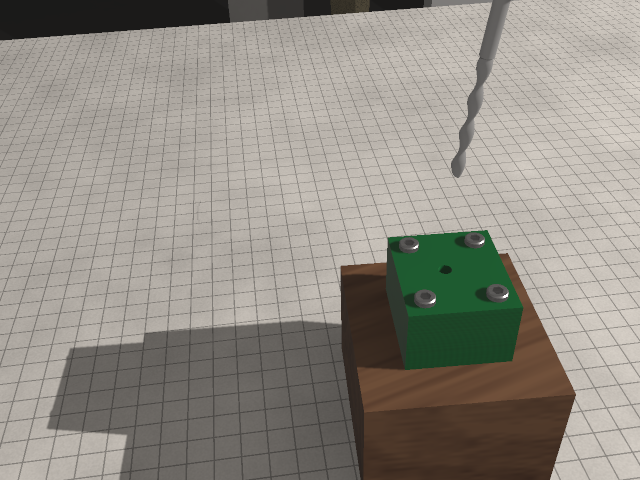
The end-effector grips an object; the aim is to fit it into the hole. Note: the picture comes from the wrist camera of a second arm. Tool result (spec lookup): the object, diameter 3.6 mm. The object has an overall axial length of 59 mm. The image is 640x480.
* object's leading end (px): [455, 173]
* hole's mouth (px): [445, 269]
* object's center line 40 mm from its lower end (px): [495, 24]
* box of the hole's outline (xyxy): [438, 265, 452, 273]
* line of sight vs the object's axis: 56°
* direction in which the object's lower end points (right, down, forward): [-0.08, 0.75, 0.66]
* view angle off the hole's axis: 50°
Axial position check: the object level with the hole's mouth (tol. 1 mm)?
no
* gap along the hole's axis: 32.0 mm
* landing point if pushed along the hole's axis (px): [445, 269]
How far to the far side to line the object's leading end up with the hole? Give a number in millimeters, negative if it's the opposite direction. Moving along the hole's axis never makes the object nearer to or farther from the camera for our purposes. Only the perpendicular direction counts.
0.0
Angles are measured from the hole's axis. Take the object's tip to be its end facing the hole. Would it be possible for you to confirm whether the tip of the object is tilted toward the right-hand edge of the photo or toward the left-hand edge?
It is tilted toward the left-hand edge.
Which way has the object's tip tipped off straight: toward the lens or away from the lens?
Away from the lens, by 2°.
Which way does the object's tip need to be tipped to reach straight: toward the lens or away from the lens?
Toward the lens, by 2°.
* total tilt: 8°
